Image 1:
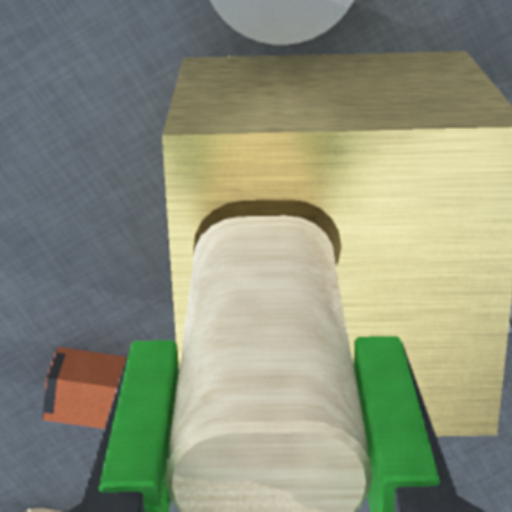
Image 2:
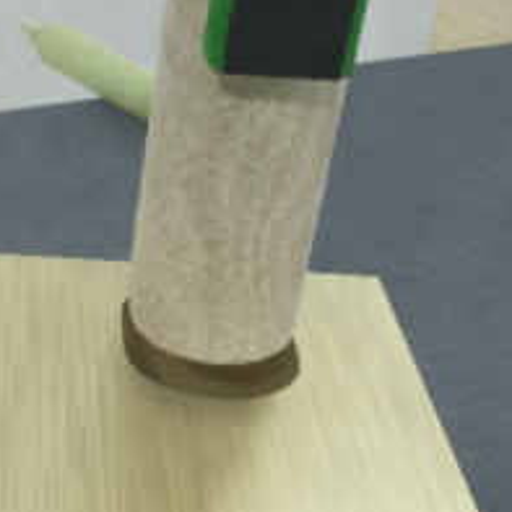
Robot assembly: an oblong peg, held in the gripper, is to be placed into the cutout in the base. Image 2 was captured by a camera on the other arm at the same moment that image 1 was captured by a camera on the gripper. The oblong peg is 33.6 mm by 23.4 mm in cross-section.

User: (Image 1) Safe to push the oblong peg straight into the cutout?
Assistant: Yes. It's lined up and straight, so push it straight in.
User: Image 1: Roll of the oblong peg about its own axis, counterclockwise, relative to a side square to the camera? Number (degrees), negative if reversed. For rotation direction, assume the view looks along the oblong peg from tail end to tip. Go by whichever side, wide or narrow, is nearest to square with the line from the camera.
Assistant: 0.0
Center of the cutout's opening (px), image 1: (267, 248)
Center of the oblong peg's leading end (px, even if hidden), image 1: (263, 257)
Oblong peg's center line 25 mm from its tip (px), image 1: (265, 315)
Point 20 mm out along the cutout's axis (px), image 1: (268, 291)
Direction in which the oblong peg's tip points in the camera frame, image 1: [0.00, -0.39, 0.92]
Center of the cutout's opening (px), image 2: (208, 336)
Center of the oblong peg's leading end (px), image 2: (207, 312)
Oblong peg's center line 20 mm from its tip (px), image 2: (228, 185)
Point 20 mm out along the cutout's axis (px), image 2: (230, 212)
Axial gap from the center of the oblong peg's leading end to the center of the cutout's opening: 0.0036 m
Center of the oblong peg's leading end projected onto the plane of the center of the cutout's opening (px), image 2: (203, 333)
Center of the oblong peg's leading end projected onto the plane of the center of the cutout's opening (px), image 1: (263, 250)
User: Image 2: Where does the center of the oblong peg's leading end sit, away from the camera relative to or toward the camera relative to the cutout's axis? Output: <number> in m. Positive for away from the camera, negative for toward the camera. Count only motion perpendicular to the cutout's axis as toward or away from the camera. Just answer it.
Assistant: +0.0007
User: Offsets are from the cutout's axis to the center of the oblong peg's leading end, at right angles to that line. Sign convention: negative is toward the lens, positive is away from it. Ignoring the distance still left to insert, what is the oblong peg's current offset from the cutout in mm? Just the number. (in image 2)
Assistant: 0.7
